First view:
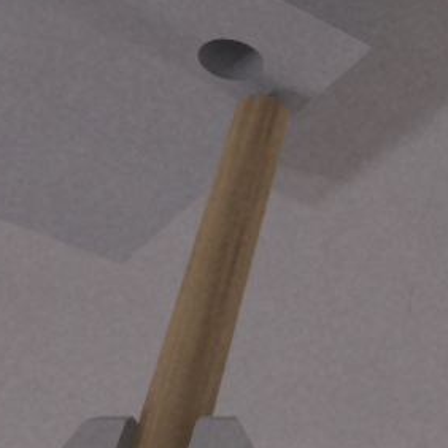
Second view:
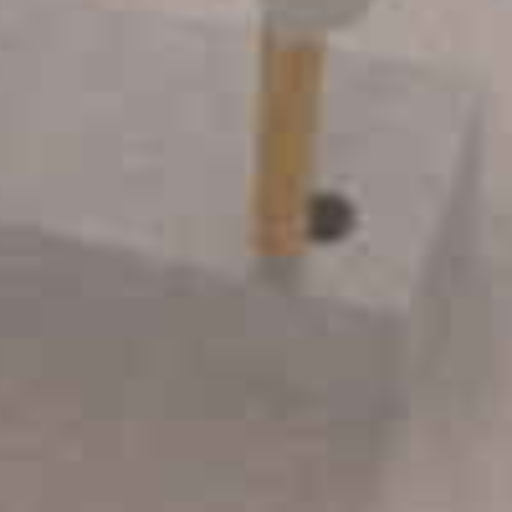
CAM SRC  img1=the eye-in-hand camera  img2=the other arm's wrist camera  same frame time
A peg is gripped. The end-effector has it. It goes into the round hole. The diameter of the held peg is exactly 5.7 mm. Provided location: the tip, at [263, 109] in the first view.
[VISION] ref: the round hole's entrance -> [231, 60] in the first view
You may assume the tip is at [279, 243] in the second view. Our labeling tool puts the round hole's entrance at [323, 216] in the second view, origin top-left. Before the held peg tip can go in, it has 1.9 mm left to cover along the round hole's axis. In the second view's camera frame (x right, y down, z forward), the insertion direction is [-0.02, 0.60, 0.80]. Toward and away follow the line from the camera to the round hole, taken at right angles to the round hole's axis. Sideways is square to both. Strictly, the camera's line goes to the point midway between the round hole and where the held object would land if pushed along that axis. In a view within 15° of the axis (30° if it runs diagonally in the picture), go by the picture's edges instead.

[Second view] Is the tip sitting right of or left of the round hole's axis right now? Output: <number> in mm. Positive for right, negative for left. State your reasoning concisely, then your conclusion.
Tip at [279, 243], round hole at [323, 216]
Gap along the axis ≈ 1.9 mm
Pushed straight in, it lands at [280, 253]
Its miss has a component of 43.9 px left
Scale that way ≈ 9.57 px/mm
Offset = 43.9 / 9.57 = 4.6 mm
So: -4.6
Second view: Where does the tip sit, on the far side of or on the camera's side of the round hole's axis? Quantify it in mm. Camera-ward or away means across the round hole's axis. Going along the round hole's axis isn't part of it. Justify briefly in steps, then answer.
The second view: tip at [279, 243], round hole at [323, 216]
The first view: tip at [263, 109], round hole at [231, 60]
Let g be the gap along the axis, d the offset away from the second view's camera, and s the offset to the right in the second view
s ≈ -4.6 mm
In the second view it looks -2.6 mm out along the axis: 0.62 g + 0.78 d + 0.01 s = -2.6
In the first view it looks 4.8 mm across the axis (right is positive): -1.0 d - 0.01 s = 4.8
Solving: g = 1.9 mm, d = -4.8 mm
So: camera's side, 4.8 mm
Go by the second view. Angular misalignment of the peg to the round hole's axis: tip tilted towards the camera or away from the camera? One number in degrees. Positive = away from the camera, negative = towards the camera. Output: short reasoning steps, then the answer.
If it were straight, the peg would be seen about 38° from end-on
It's seen about 38° from end-on
Its back end leans 38 - 38 = 0°
So: 0
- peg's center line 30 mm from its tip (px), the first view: [191, 363]
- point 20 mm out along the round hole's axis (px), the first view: [180, 223]
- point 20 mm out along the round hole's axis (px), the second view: [320, 89]
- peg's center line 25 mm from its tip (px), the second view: [290, 76]
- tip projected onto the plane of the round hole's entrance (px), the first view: [267, 95]
